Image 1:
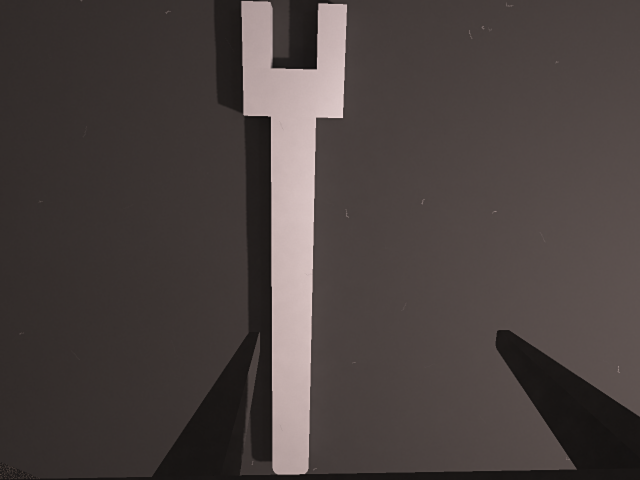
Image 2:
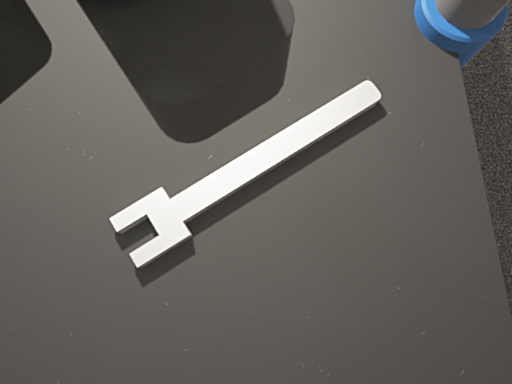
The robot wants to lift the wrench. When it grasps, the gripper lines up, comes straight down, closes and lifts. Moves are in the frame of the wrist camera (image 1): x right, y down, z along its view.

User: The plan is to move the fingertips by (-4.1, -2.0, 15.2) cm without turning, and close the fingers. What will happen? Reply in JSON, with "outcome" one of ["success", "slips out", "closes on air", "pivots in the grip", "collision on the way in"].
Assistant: {"outcome": "success"}

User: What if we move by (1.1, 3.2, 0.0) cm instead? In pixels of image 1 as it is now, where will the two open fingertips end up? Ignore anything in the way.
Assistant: (305, 467) and (540, 463)

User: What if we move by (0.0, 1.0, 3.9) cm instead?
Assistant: (275, 344) and (451, 343)

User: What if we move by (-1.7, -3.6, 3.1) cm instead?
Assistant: (220, 205) and (406, 205)

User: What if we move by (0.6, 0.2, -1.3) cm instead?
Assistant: (278, 362) and (544, 360)

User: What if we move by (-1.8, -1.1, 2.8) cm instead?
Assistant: (212, 285) and (402, 284)

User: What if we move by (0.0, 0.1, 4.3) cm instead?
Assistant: (276, 315) and (447, 313)
